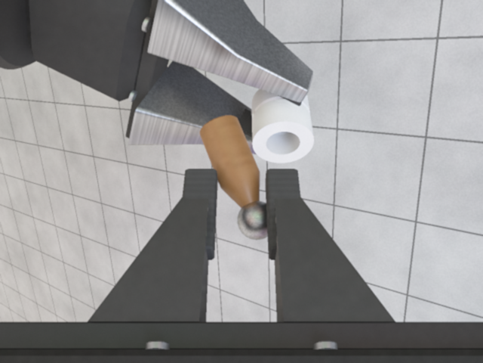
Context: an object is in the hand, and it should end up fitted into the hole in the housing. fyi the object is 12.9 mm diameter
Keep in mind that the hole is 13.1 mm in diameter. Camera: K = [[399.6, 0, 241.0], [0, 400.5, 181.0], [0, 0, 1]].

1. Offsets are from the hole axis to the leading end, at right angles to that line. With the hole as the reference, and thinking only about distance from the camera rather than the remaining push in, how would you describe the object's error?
Closer to the camera than the target
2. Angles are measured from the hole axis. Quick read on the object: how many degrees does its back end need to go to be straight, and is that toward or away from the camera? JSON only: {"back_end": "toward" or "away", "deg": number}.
{"back_end": "toward", "deg": 22}
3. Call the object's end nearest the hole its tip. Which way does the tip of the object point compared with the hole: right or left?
Left
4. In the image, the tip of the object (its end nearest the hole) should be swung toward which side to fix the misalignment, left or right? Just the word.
right
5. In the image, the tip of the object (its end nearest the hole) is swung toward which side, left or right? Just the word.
left
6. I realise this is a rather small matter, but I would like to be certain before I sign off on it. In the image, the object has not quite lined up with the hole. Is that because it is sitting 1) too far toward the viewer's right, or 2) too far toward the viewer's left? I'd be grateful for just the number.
2
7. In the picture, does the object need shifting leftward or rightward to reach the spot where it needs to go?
It needs shifting rightward.
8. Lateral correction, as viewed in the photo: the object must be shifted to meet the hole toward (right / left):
Right
